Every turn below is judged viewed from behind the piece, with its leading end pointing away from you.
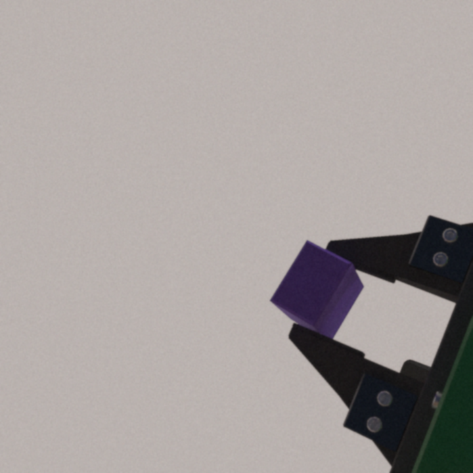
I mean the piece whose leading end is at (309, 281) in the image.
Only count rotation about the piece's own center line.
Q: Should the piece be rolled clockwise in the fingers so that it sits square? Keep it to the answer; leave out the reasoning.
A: Yes
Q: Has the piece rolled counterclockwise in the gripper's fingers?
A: Yes
